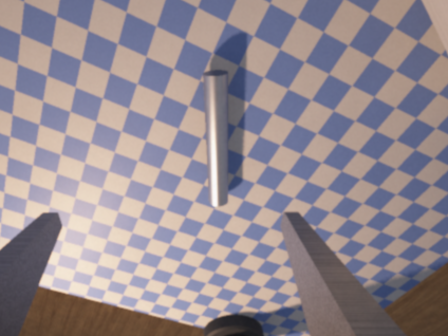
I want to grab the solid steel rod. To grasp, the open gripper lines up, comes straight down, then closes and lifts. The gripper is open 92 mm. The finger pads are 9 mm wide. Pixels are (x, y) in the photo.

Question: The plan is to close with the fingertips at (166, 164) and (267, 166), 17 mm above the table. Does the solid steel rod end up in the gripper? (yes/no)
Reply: no
